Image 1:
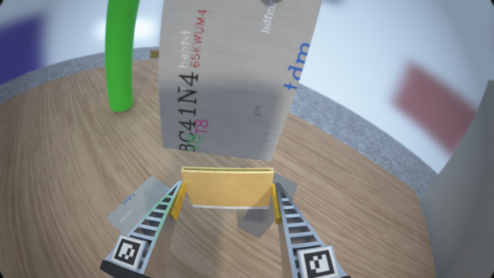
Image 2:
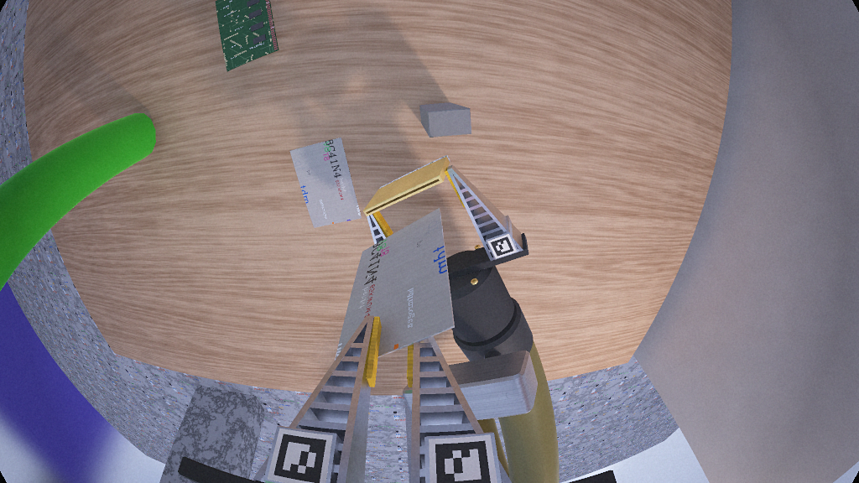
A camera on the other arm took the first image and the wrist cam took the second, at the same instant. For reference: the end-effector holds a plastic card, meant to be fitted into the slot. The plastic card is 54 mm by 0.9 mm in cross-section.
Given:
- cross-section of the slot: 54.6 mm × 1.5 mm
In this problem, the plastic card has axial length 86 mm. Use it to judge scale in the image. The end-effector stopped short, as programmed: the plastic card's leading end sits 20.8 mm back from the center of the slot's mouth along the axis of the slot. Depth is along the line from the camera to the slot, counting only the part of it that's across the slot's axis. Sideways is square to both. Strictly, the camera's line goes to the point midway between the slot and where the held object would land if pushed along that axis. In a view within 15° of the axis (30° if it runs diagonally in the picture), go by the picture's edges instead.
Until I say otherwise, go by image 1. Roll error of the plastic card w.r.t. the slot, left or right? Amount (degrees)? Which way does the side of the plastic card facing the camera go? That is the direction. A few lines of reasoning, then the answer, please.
Across its tip, its midline runs from [166, 147] to [268, 160]
Matched to the slot, that would run from [167, 146] to [268, 162]
So it's rolled about 3° right
=> 3° right
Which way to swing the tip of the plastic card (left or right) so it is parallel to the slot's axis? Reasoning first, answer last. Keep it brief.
Tip at [216, 154]
50 mm back along its center line: [232, 45]
If it were straight, that would be at [207, 44]
The difference has a component of 25.0 px right
At about 2.81 px/mm, that's 25.0 / 2.81 = 8.9 mm
Its back end leans asin(8.9 / 50) = 10° that way, so its tip points left
=> right
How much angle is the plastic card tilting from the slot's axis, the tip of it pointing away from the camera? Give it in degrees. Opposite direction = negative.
5
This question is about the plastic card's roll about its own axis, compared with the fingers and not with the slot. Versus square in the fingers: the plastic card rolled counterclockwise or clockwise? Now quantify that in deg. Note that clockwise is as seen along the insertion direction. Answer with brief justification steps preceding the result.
Across its tip, its midline runs from [166, 147] to [268, 160]
Square in the fingers, that would run from [179, 133] to [264, 179]
So it's rolled about 31° counterclockwise
=> 31° counterclockwise
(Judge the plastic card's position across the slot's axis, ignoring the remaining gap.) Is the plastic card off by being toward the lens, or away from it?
Toward the lens, 11.1 mm.
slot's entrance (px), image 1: [225, 169]
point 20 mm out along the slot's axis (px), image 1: [223, 142]
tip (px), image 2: [399, 230]
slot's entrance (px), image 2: [400, 197]
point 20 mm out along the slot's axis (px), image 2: [391, 213]
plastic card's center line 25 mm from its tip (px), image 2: [396, 255]
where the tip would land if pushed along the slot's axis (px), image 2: [407, 213]
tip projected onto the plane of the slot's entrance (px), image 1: [221, 183]
